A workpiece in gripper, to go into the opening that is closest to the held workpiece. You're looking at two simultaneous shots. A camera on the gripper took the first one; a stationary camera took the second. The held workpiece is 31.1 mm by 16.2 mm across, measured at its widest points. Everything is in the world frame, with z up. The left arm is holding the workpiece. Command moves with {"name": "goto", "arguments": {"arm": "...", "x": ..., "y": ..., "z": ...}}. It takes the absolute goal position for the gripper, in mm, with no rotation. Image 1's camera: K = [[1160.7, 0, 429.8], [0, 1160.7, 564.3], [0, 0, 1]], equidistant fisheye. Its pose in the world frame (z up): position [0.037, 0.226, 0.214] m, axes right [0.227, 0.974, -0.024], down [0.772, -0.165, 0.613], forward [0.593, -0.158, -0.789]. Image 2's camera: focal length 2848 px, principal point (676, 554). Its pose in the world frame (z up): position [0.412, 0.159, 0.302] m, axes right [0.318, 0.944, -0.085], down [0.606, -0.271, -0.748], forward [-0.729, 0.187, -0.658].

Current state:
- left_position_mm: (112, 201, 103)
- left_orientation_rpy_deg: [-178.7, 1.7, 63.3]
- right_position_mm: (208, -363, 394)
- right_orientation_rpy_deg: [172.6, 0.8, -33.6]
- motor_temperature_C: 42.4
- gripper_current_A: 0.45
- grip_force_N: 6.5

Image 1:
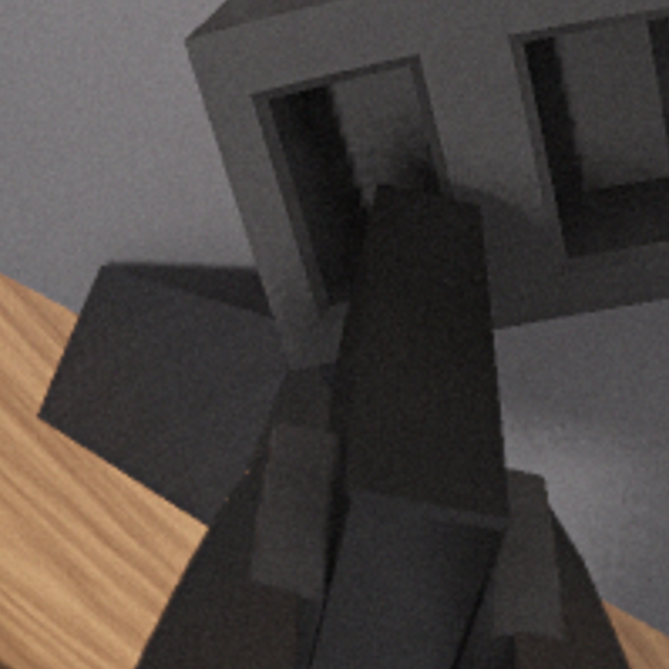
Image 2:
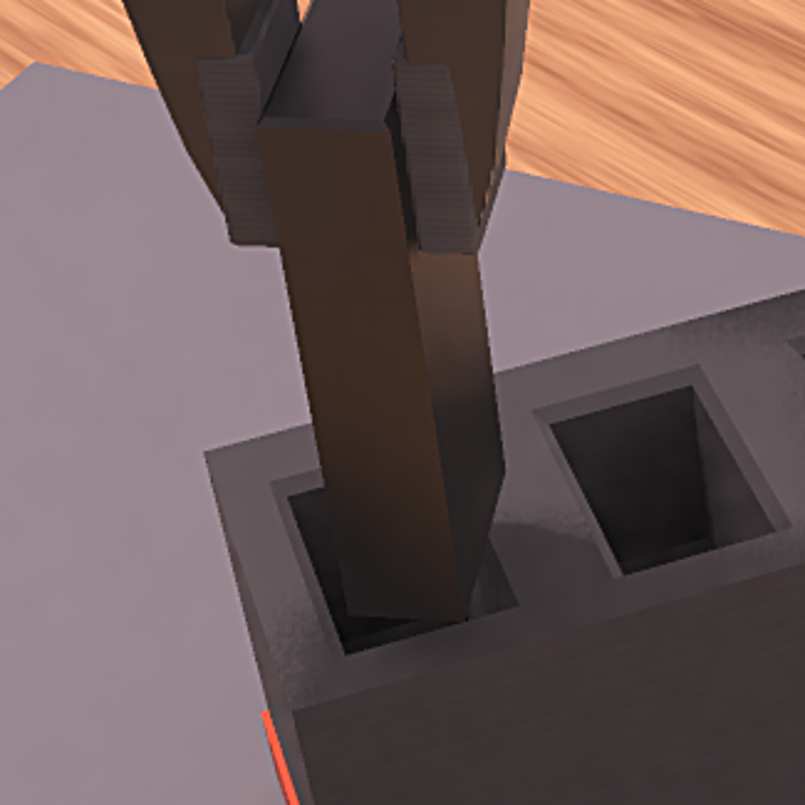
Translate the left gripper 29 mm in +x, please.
{"name": "goto", "arguments": {"arm": "left", "x": 141, "y": 201, "z": 103}}
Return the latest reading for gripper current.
0.45 A
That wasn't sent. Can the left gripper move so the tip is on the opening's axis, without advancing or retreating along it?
{"name": "goto", "arguments": {"arm": "left", "x": 99, "y": 197, "z": 103}}
